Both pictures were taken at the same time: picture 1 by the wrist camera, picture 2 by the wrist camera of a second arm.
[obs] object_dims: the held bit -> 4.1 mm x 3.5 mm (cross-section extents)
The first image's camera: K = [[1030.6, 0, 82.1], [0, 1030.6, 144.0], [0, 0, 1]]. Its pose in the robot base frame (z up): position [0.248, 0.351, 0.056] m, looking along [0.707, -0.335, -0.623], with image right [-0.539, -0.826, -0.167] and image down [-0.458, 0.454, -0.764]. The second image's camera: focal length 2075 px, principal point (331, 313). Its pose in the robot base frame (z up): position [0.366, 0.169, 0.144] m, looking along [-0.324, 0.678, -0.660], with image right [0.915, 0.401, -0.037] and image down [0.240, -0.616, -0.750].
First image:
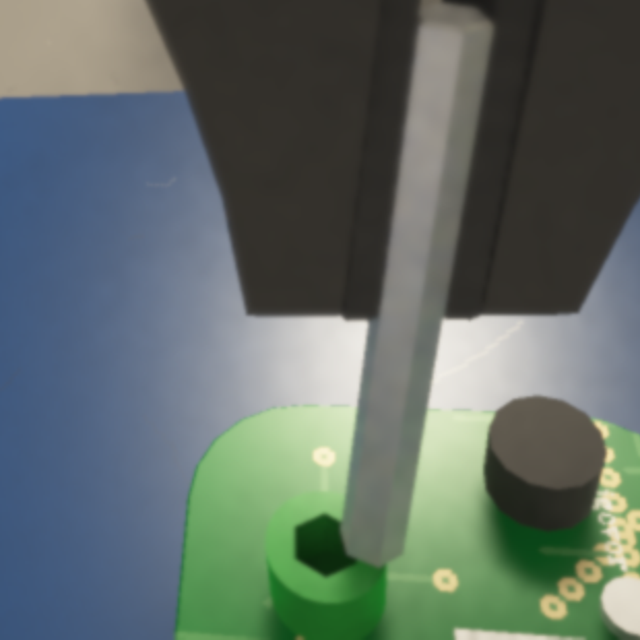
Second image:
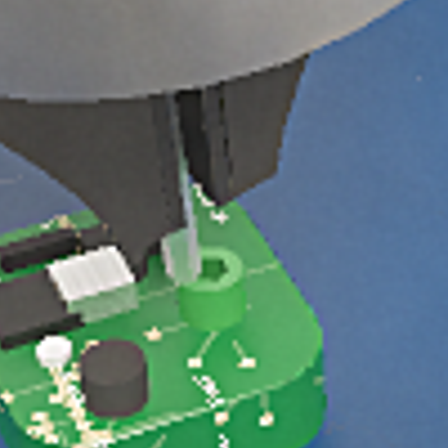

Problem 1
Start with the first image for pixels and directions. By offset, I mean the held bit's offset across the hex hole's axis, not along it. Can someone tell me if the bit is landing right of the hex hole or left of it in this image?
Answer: It's landing right of it.
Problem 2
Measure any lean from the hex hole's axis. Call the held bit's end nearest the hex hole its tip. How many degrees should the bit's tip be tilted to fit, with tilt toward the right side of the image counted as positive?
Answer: 6°
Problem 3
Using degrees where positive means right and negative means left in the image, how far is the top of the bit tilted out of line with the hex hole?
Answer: 6°
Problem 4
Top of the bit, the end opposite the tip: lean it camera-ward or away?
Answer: Camera-ward
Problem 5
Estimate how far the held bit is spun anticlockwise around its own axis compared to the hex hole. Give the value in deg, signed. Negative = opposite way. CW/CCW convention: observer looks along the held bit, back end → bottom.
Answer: 10
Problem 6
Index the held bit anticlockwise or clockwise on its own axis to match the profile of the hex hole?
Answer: clockwise
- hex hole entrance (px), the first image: (325, 544)
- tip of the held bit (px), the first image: (370, 544)
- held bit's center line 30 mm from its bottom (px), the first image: (434, 124)
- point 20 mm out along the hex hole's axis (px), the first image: (317, 349)
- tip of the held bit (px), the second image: (184, 272)
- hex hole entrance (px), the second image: (208, 269)
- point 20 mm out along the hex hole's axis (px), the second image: (194, 127)
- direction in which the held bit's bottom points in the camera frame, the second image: [0.04, 0.55, 0.84]
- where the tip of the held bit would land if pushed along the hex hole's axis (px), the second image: (185, 276)
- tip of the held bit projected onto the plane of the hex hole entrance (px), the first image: (370, 549)
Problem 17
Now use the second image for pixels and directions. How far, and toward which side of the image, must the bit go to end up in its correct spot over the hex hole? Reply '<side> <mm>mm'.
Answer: right 2.8mm
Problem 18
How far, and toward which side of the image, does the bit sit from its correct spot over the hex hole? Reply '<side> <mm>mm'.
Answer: left 2.8mm
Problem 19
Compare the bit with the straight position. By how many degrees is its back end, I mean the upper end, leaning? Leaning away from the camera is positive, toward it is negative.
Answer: -15°
